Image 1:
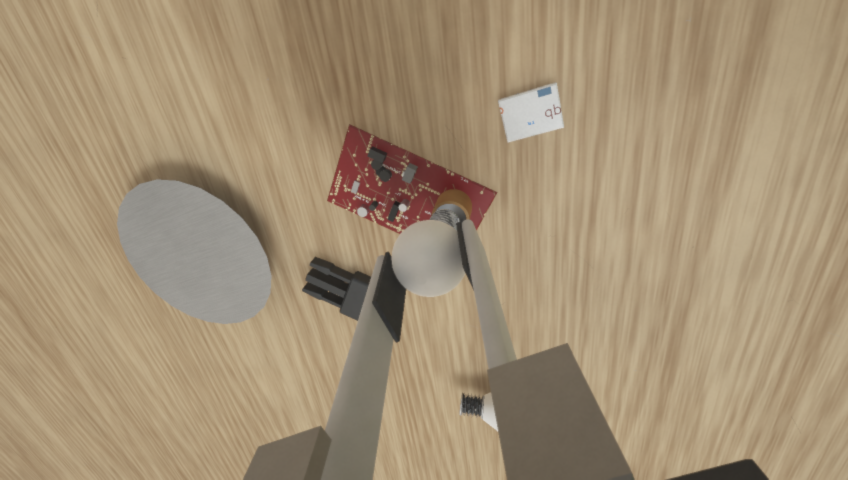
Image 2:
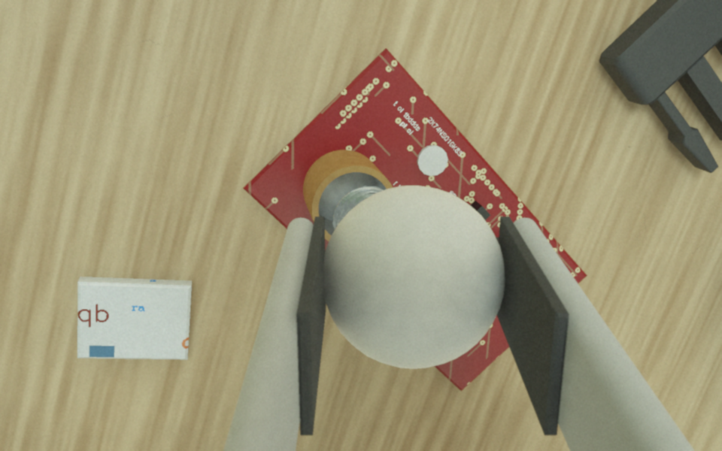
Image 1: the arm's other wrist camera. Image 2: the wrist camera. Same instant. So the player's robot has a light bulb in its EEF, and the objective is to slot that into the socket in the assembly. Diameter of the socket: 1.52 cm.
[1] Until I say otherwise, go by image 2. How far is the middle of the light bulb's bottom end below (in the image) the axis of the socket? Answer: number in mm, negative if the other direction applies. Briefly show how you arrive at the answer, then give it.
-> Leading end at (365, 218), socket at (354, 207)
Gap along the axis ≈ 4.3 mm
Pushed straight in, it lands at (361, 212)
Its miss has a component of 4.6 px toward the bottom of the picture
Scale that way ≈ 4.65 px/mm
Offset = 4.6 / 4.65 = 1.0 mm
=> 1.0

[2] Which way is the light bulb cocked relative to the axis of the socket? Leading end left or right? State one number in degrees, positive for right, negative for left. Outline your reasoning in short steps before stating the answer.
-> Leading end at (365, 218)
30 mm back along its center line: (410, 273)
If it were straight, that would be at (401, 273)
The difference has a component of 8.3 px right
At about 5.98 px/mm, that's 8.3 / 5.98 = 1.4 mm
Its rear end leans asin(1.4 / 30) = 3° that way, so its leading end points left
=> -3

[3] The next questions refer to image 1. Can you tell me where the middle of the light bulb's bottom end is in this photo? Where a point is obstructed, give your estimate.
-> (445, 222)

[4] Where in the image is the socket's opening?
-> (450, 219)

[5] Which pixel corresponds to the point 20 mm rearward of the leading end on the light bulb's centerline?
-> (436, 243)

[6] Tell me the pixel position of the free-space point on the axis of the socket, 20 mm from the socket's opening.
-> (443, 239)

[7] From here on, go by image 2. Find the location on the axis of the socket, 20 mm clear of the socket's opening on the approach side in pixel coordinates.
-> (375, 239)

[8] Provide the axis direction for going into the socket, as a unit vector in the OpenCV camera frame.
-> [-0.19, -0.31, 0.93]

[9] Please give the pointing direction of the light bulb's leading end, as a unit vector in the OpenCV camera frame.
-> [-0.24, -0.31, 0.92]

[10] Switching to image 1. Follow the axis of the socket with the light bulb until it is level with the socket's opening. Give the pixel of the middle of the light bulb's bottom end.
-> (446, 218)
